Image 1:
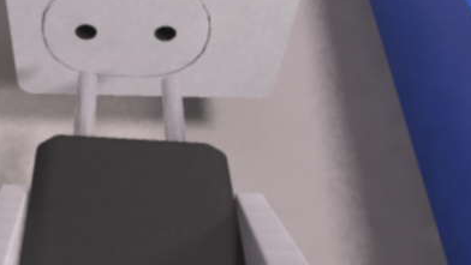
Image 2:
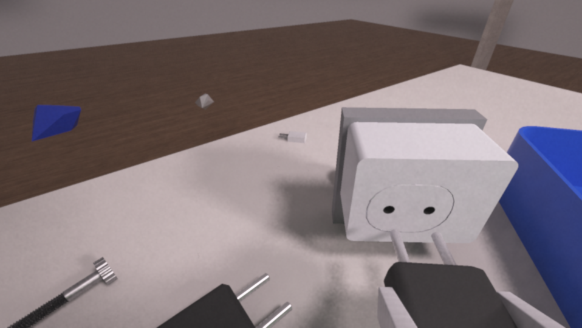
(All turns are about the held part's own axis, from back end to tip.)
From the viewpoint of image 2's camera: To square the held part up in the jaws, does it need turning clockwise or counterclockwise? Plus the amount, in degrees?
Counterclockwise, 2.1 degrees

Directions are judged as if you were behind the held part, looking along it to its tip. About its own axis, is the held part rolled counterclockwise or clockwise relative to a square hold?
Clockwise
